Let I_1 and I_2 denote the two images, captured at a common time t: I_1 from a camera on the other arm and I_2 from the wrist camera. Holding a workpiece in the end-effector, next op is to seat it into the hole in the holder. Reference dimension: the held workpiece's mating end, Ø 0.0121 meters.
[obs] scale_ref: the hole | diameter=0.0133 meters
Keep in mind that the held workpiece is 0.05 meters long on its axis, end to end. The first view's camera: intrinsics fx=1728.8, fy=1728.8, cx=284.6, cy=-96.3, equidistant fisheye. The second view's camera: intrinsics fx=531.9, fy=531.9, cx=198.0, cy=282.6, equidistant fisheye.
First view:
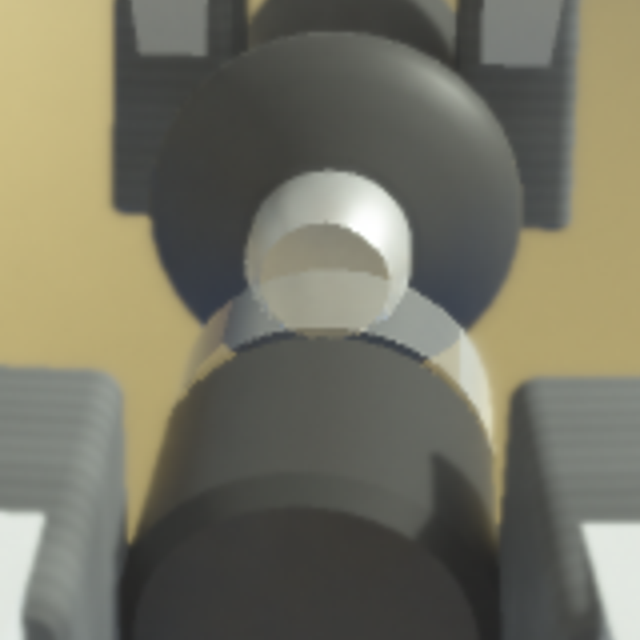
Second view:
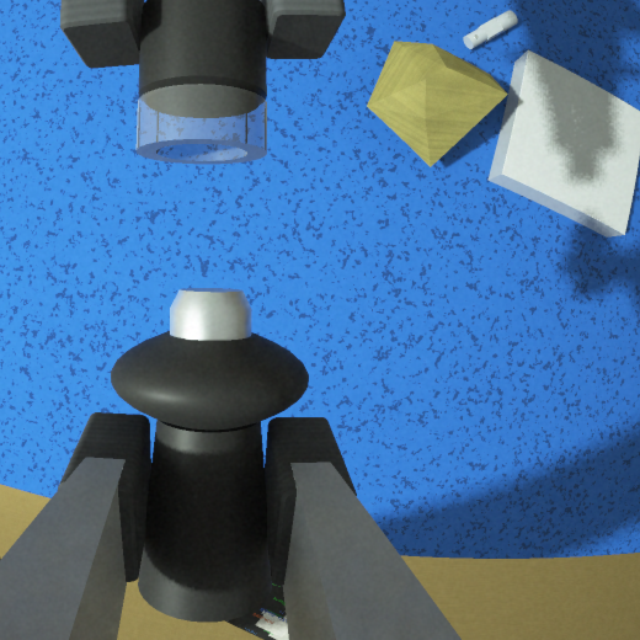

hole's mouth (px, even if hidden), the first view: (333, 410)
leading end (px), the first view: (325, 282)
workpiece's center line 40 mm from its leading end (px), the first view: (350, 99)
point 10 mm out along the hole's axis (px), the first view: (342, 337)
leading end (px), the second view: (211, 289)
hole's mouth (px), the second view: (201, 153)
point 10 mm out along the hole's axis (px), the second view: (200, 220)
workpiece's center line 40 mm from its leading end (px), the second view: (206, 535)
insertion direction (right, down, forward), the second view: [0.02, -1.00, -0.05]
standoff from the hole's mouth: 20 mm
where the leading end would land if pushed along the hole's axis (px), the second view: (213, 154)
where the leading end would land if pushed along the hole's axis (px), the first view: (304, 419)

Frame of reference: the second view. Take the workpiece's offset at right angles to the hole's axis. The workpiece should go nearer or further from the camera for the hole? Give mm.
Nearer, 1 mm.

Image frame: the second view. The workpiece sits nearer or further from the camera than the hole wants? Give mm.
Further, 1 mm.
